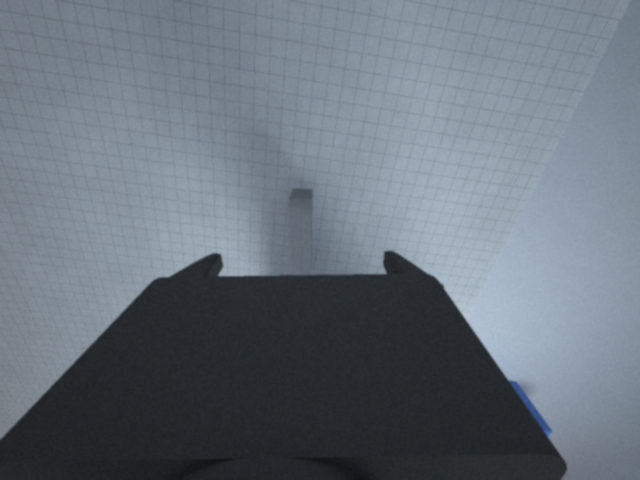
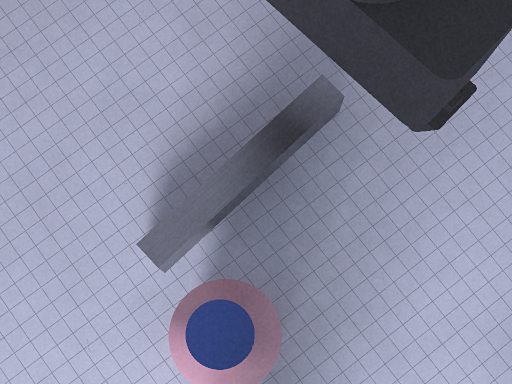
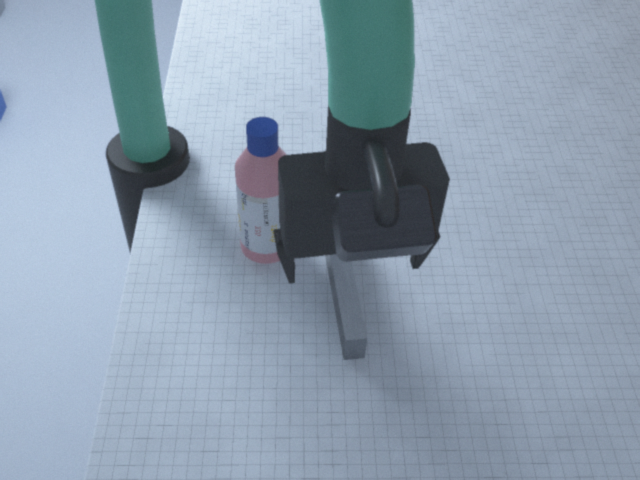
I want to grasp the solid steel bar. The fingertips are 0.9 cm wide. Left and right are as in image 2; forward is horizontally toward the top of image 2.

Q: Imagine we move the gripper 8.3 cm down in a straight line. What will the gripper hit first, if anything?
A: Nothing
